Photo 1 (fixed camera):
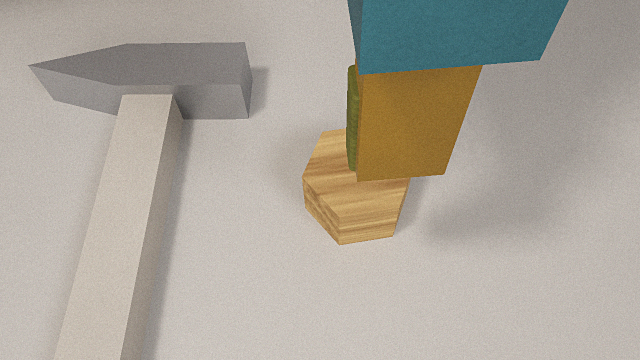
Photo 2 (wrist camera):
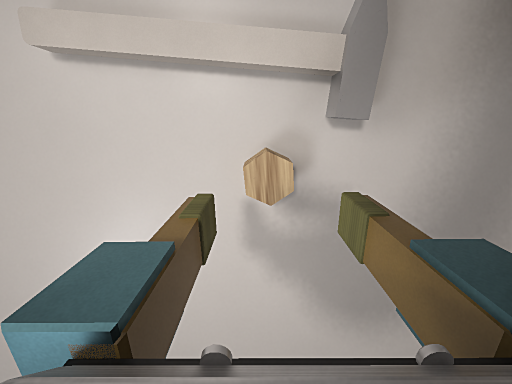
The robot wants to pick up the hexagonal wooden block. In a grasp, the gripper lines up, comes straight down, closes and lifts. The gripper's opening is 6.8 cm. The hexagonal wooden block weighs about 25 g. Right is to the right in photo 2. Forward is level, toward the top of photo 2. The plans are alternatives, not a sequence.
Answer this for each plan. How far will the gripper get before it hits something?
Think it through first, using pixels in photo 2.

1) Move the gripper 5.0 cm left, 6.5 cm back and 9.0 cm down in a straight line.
Path of the gripper's tip: (277, 213) to (219, 238)
Height above the table: 9.6 cm to 0.6 cm
Nothing is in the way.
Answer: All the way

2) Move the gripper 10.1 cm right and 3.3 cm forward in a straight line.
Path of the gripper's tip: (277, 213) to (480, 153)
Height above the table: 9.6 cm to 9.6 cm
Nothing is in the way.
Answer: All the way

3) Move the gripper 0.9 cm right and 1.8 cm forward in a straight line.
Path of the gripper's tip: (277, 213) to (295, 181)
Height above the table: 9.6 cm to 9.6 cm
Nothing is in the way.
Answer: All the way
